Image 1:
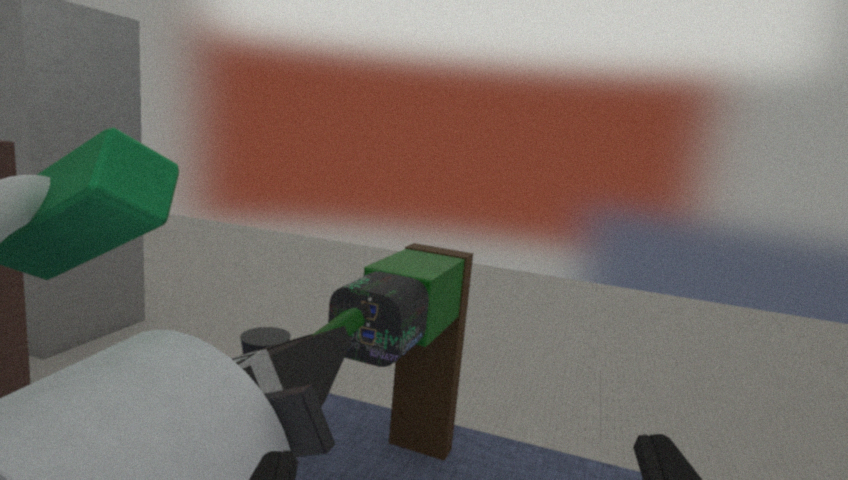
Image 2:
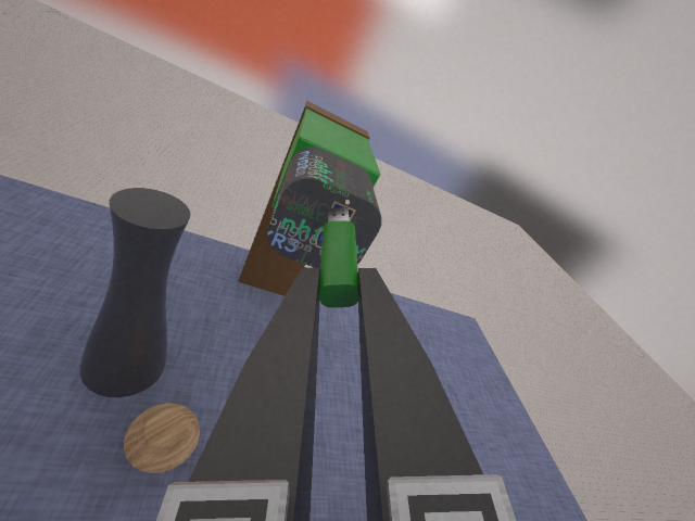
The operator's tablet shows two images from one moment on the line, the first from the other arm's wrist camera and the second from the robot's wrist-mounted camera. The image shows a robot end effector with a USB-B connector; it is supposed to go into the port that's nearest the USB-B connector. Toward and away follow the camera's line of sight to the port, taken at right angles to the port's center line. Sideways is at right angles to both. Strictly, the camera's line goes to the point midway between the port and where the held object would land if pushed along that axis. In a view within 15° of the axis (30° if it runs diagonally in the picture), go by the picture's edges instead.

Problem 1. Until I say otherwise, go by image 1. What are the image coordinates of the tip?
(364, 309)
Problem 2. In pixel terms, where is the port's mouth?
(369, 310)
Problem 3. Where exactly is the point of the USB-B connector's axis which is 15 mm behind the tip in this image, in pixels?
(351, 320)
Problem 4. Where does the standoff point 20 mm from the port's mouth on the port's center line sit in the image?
(351, 321)
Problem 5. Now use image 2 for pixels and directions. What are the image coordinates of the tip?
(339, 214)
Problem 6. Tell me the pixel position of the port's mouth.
(340, 214)
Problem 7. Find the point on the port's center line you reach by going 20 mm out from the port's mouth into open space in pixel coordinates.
(342, 239)
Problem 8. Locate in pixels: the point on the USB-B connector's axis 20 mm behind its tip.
(339, 243)
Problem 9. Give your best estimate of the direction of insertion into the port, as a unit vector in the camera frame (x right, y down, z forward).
[-0.06, -0.58, 0.81]
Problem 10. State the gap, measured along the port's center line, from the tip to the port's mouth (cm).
0.33
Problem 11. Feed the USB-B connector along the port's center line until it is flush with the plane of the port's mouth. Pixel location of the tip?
(339, 211)
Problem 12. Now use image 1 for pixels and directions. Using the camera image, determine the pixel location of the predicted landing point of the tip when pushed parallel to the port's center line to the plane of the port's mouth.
(367, 308)
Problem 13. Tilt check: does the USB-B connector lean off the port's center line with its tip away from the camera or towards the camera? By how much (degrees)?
3° towards
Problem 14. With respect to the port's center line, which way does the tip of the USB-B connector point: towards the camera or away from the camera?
towards
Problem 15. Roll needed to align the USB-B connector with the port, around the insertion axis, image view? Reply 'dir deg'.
cw 29
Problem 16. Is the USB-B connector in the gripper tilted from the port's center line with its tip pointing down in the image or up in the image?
up
